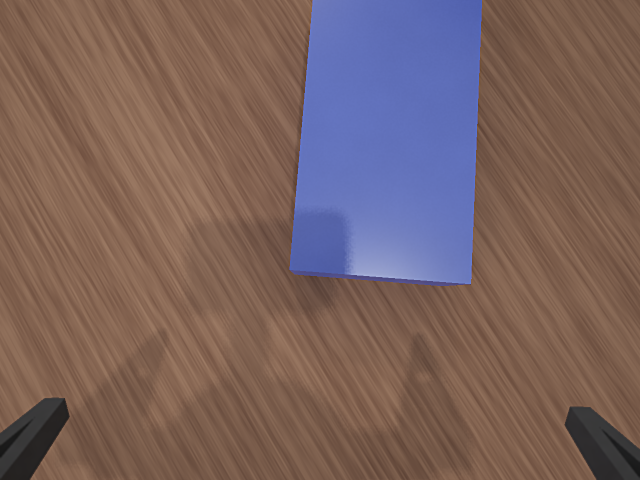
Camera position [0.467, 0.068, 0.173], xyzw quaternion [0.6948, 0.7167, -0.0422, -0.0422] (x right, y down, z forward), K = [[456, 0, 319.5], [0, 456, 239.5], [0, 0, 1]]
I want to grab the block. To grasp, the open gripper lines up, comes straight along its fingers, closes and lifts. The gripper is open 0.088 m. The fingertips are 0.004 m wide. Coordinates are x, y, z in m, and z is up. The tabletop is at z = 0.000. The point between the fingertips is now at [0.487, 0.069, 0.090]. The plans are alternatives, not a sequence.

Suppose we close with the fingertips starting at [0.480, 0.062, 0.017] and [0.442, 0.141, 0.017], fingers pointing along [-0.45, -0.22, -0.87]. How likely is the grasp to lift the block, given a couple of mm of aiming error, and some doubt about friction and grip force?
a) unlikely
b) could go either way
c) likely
a

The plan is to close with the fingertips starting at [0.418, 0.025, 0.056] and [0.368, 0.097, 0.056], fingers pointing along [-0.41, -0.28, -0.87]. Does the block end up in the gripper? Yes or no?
No

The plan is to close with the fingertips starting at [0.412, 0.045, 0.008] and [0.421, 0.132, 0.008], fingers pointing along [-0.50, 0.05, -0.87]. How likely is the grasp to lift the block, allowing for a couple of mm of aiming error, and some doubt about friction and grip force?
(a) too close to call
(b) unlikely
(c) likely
c

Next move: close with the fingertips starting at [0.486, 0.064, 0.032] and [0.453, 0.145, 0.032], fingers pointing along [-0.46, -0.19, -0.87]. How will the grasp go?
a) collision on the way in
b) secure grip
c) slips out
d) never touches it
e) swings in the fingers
d

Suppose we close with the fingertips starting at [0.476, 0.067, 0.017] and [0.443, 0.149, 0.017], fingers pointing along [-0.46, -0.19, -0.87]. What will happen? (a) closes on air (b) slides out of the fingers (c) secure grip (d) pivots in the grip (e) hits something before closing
b

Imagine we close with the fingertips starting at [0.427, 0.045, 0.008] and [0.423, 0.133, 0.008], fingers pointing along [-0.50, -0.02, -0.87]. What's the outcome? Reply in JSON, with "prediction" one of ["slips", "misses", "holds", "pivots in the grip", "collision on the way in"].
{"prediction": "holds"}
